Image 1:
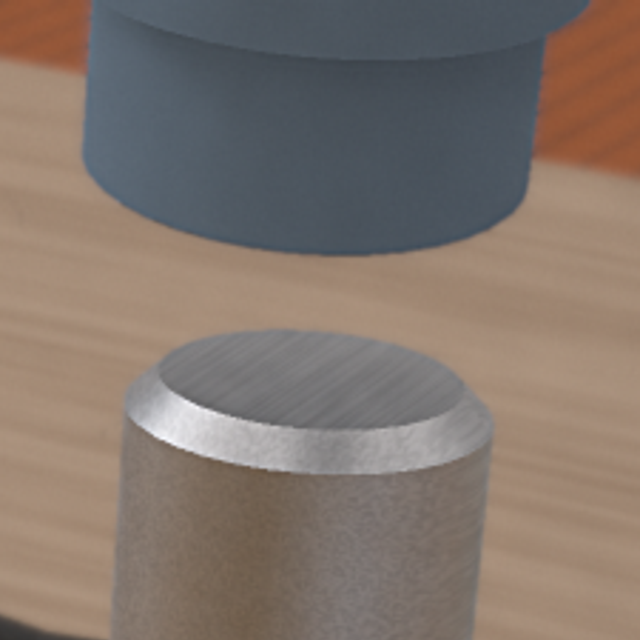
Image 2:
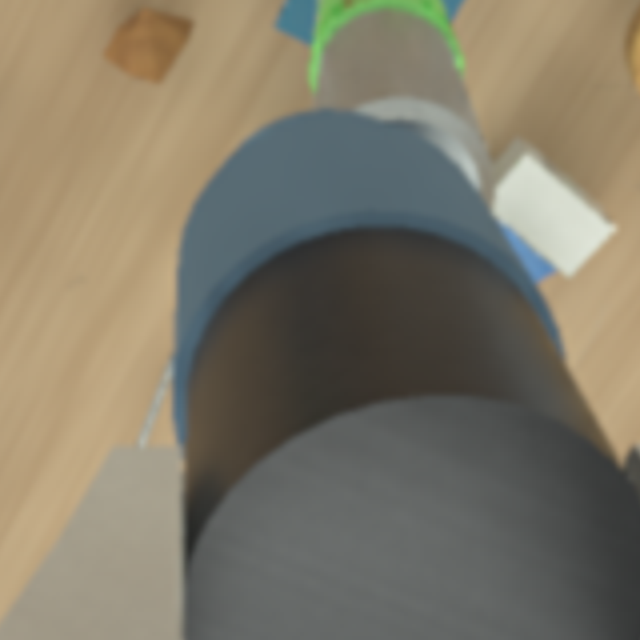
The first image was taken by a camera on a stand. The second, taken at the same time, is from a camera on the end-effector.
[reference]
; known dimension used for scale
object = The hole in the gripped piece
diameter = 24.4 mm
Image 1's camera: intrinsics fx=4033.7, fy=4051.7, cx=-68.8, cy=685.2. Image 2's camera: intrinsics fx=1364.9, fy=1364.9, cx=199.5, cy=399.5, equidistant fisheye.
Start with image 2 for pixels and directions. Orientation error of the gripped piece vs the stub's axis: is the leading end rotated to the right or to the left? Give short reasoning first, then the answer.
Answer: Leading end at (327, 229)
50 mm back along its center line: (382, 443)
If it were straight, that would be at (314, 446)
The difference has a component of 68.1 px to the right
At about 13.07 px/mm, that's 68.1 / 13.07 = 5.2 mm
Its back end leans asin(5.2 / 50) = 6° that way, so its leading end points to the left
Answer: Left

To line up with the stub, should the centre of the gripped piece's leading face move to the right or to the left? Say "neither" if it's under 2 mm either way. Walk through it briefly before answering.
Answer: Leading end at (327, 229), stub at (401, 195)
Gap along the axis ≈ 10.6 mm
Pushed straight on, it lands at (328, 199)
Its miss has a component of 72.5 px to the left
Scale that way ≈ 8.55 px/mm
Offset = 72.5 / 8.55 = 8.5 mm
Answer: Right

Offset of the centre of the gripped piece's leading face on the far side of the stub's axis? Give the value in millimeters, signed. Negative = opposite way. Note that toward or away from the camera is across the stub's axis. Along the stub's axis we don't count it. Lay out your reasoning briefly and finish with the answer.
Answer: Image 2: leading end at (327, 229), stub at (401, 195)
Image 1: leading end at (303, 168), stub at (311, 378)
Let g be the gap along the axis, d the offset away from image 2's camera, and s the offset to the right in image 2
s ≈ -8.5 mm
In image 2 it looks 2.9 mm out along the axis: 0.31 g + 0.95 d + 0.08 s = 2.9
In image 1 it looks 12.7 mm out along the axis: 0.95 g - 0.05 d - 0.32 s = 12.7
Solving: g = 10.5 mm, d = 0.3 mm
Answer: 0.3

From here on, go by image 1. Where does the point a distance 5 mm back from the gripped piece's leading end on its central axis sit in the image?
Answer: (311, 92)

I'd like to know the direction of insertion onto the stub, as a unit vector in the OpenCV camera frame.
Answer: [-0.04, 0.92, 0.40]

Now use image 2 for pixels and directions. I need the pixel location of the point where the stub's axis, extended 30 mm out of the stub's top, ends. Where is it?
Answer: (411, 291)

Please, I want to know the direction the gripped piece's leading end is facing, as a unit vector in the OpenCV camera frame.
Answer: [0.00, -0.44, 0.90]

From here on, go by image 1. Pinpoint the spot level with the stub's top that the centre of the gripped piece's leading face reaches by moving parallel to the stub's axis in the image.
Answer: (290, 333)
